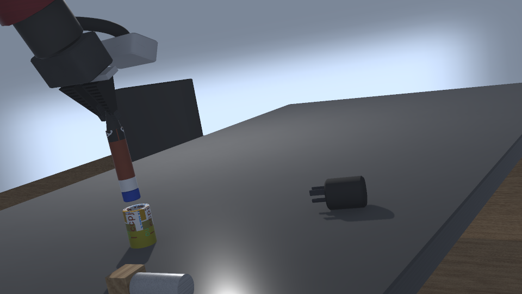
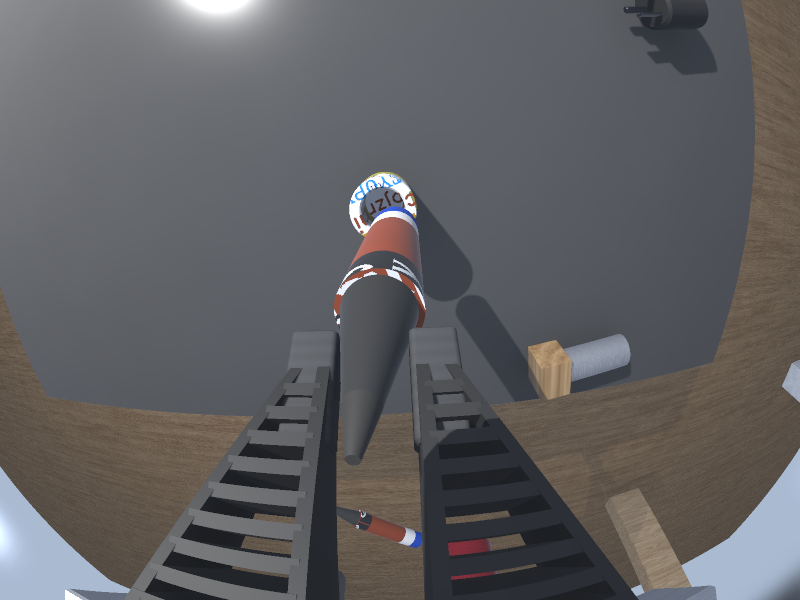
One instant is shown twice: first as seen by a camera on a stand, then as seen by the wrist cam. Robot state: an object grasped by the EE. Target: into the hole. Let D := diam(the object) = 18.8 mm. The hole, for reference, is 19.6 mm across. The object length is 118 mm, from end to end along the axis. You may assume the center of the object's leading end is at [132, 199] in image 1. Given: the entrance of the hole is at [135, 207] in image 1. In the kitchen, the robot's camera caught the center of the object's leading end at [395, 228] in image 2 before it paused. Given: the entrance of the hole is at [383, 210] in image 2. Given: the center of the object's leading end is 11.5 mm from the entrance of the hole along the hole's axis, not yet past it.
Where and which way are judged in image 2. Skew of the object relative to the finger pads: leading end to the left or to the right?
right
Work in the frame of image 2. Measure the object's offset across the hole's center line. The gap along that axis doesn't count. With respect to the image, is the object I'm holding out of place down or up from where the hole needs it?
down
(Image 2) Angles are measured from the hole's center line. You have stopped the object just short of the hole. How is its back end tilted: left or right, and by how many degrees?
Left, 2.9°
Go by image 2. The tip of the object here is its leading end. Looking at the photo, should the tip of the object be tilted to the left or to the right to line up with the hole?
To the left.
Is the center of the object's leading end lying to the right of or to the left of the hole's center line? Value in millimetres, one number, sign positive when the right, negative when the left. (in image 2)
5.2
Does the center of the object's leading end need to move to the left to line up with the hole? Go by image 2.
yes
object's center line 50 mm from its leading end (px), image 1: [121, 155]
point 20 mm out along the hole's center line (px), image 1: [132, 190]
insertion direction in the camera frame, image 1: [0.17, 0.97, 0.18]
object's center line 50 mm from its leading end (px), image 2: [387, 266]
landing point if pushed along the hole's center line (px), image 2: [394, 223]
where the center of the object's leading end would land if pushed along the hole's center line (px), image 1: [134, 209]
